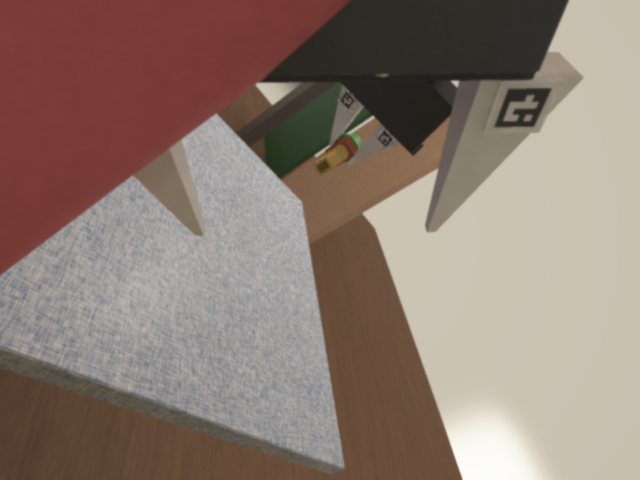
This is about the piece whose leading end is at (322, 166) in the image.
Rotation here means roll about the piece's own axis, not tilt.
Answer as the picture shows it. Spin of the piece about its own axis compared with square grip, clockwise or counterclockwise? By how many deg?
Clockwise, 16.0°

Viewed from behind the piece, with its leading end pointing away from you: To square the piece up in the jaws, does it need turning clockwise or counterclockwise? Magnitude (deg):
Clockwise, 16.0°

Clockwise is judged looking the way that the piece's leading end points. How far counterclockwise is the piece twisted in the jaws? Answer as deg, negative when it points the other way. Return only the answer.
16.0
